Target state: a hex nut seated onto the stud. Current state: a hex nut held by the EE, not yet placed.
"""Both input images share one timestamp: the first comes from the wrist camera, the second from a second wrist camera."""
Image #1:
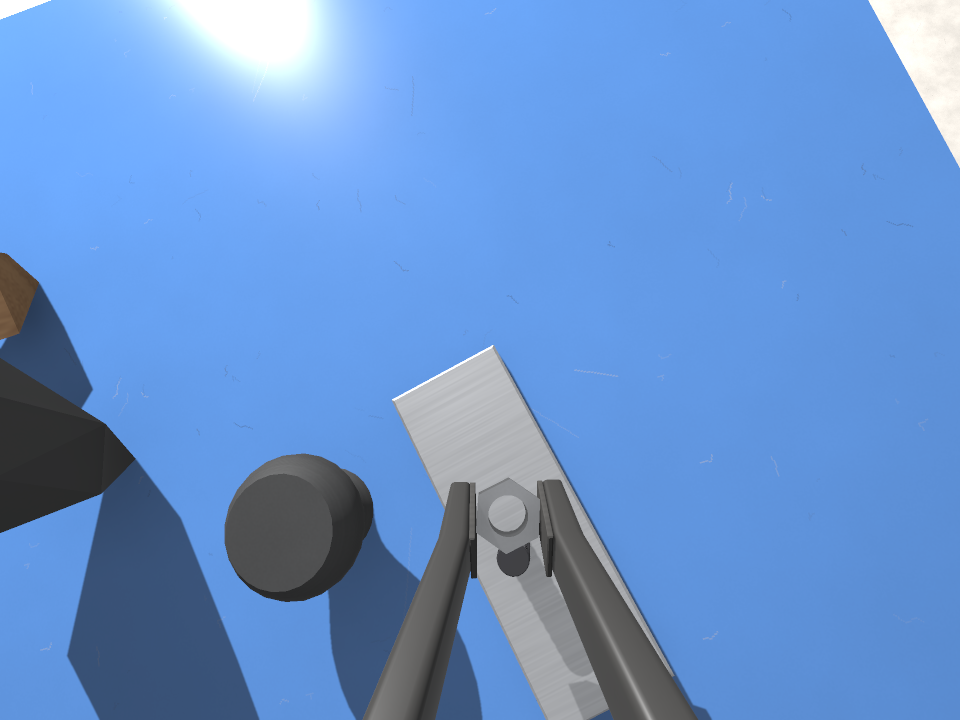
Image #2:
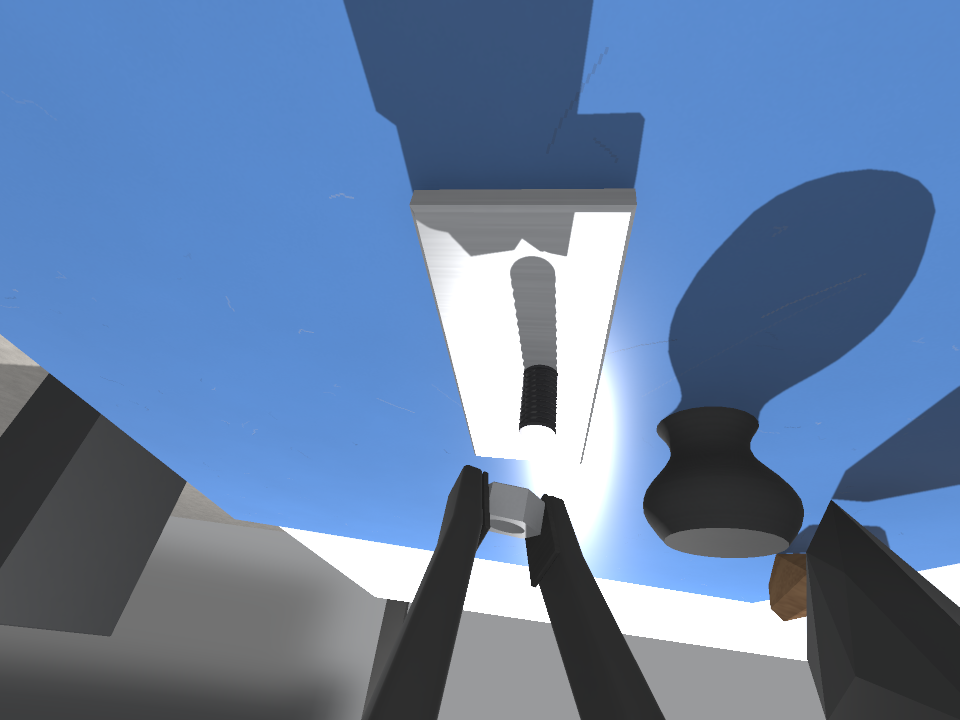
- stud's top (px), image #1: [513, 559]
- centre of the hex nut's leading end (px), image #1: [506, 511]
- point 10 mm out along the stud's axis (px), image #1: [511, 568]
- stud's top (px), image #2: [537, 433]
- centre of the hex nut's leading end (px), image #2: [511, 495]
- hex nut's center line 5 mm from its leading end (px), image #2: [507, 513]
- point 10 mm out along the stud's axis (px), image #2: [534, 470]
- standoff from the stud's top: 12.1 mm
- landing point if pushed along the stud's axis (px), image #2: [515, 453]
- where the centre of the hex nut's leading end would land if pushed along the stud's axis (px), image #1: [508, 505]

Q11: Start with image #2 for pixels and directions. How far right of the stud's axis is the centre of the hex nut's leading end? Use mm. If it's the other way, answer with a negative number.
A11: -5.4

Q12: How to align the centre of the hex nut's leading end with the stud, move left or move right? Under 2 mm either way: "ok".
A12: right

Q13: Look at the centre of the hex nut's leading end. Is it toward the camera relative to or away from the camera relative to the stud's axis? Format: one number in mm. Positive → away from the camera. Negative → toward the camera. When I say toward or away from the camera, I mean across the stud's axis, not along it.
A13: 14.4

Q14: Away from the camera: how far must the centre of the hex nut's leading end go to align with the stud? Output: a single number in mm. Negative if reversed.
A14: -14.4

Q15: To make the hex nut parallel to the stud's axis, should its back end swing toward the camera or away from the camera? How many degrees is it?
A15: 0°
